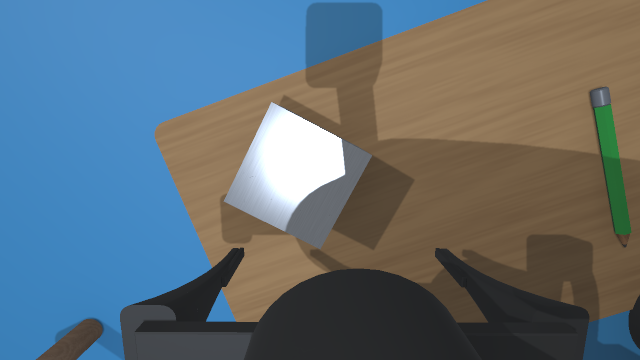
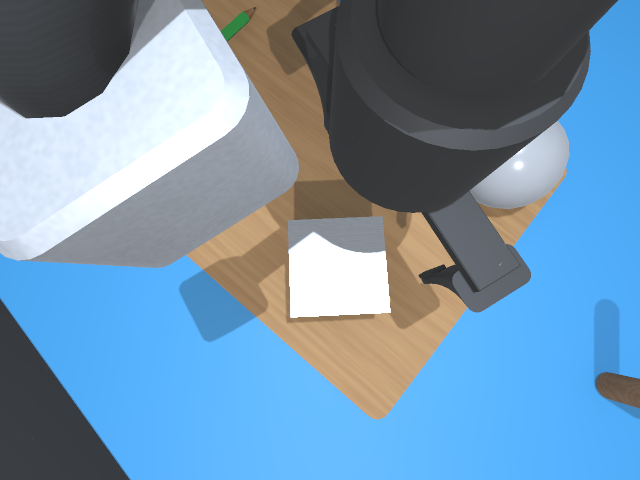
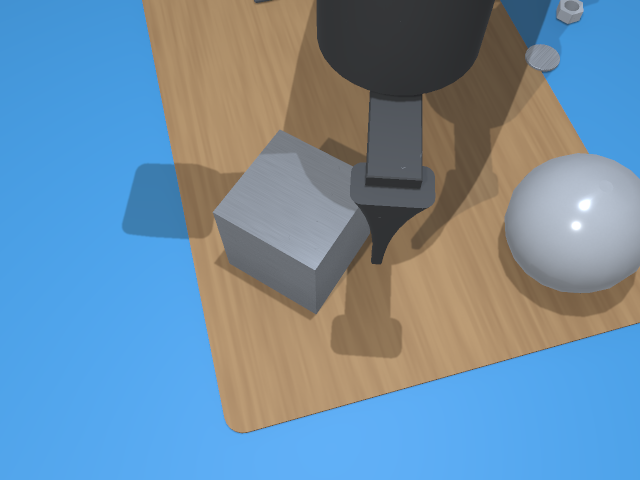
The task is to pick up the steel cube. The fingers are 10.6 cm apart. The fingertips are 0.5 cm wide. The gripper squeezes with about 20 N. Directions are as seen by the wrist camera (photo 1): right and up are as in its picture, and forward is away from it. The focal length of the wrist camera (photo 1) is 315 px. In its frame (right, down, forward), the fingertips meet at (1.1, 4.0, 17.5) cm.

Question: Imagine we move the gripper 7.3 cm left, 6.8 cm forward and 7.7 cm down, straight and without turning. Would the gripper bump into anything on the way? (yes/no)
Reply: yes

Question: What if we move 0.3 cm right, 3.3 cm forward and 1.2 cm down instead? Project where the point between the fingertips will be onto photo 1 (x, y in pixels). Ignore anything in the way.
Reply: (341, 259)

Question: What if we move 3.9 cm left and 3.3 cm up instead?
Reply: (268, 193)

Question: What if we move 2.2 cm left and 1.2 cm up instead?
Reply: (300, 230)

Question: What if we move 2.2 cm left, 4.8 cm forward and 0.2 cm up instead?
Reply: (304, 233)

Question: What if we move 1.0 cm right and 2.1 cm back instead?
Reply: (363, 261)

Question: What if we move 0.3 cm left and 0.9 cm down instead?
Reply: (333, 268)
